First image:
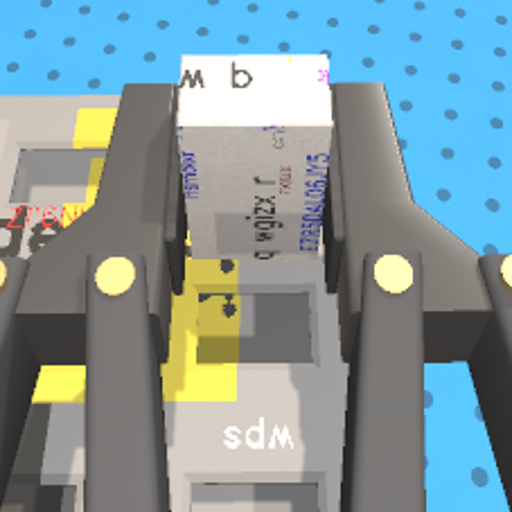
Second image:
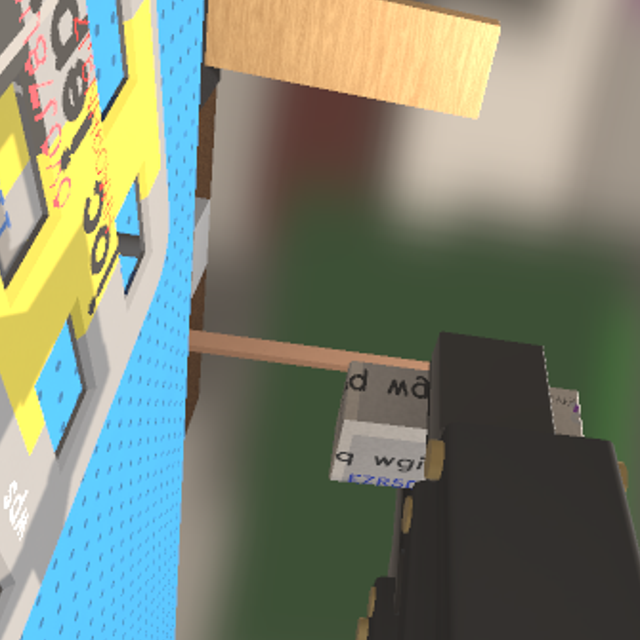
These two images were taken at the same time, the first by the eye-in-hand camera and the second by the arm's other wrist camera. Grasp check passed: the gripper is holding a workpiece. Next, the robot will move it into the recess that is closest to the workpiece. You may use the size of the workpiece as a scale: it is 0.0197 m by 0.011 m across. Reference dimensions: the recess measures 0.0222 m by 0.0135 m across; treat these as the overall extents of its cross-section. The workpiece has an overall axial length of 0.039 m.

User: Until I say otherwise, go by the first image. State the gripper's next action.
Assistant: It's lined up and straight, so push it straight in.
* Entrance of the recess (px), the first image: (254, 325)
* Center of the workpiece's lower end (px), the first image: (254, 227)
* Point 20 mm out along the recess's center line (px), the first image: (253, 282)
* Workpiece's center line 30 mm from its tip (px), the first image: (254, 126)
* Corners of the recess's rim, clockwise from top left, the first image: (198, 291), (309, 290), (312, 361), (195, 362)
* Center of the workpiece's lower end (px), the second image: (338, 421)
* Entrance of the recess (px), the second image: (69, 387)
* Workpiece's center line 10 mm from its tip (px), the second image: (398, 428)
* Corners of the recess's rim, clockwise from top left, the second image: (75, 309), (92, 390), (62, 461), (40, 384)
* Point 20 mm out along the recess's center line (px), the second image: (202, 403)
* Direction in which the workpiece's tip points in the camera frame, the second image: [-0.97, -0.16, -0.18]
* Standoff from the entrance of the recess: 41.8 mm
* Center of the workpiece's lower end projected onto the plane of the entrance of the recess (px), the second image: (68, 389)
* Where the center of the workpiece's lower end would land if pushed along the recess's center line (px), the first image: (254, 326)
